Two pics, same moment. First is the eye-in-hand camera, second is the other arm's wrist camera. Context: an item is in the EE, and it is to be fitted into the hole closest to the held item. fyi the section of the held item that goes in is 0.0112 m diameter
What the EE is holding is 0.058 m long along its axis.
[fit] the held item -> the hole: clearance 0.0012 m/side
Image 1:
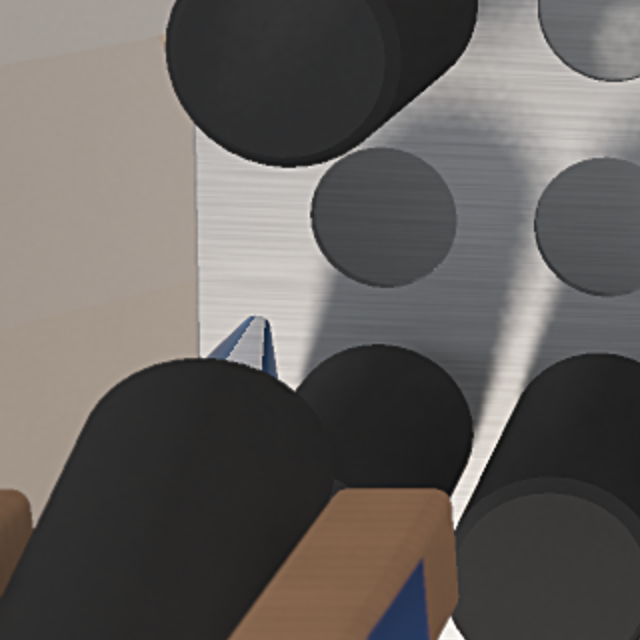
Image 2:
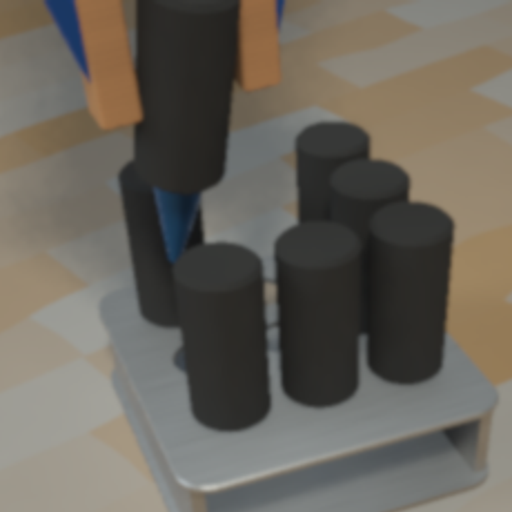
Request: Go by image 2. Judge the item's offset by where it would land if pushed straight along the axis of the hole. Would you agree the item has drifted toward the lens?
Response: Yes
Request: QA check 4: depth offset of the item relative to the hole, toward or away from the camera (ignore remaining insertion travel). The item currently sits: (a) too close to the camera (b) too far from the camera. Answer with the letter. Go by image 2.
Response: a
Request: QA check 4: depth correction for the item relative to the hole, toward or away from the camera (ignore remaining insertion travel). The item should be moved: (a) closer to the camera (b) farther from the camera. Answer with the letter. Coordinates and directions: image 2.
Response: b
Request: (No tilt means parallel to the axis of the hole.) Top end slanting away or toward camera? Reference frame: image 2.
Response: toward
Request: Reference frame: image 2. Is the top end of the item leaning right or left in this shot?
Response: Right.
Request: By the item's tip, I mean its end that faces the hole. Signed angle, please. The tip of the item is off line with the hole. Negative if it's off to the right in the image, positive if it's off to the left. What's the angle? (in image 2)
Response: 8°
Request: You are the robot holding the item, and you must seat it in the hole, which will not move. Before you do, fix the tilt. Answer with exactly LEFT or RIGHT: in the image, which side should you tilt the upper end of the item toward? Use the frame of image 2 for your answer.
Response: LEFT
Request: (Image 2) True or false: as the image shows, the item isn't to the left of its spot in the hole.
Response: False
